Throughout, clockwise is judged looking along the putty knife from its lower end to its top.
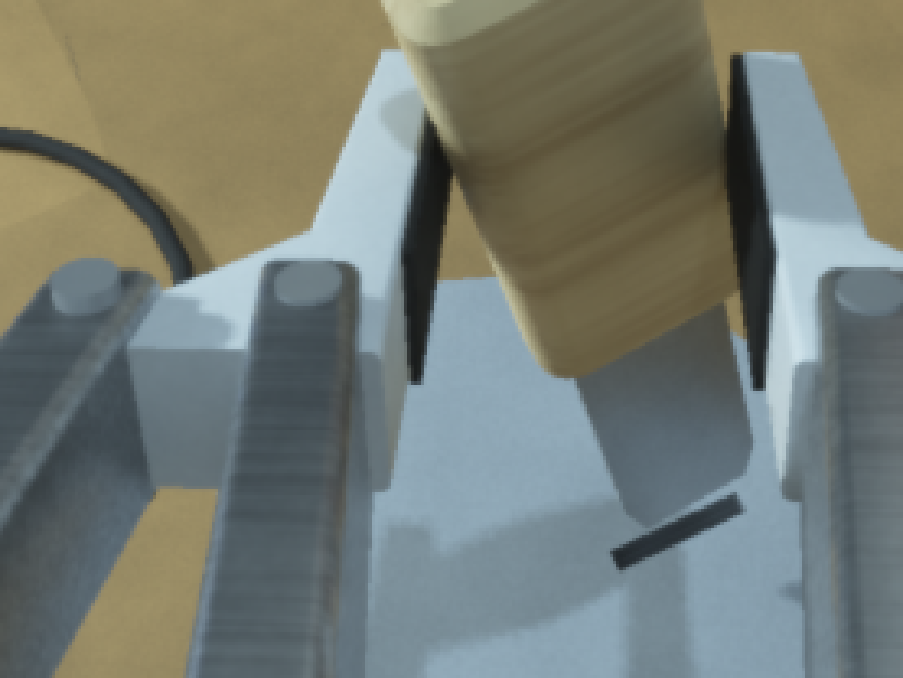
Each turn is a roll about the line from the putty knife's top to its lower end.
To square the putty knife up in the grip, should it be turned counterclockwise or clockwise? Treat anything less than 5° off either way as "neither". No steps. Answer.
Counterclockwise
